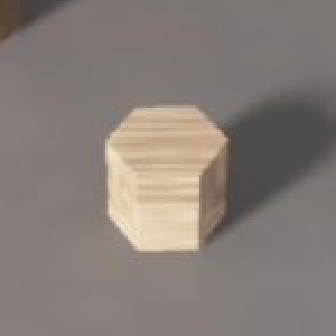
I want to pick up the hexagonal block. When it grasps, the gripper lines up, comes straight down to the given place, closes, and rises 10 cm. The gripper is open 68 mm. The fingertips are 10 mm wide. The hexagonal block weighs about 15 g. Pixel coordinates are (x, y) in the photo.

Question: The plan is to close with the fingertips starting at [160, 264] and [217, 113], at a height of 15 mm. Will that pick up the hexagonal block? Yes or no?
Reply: Yes
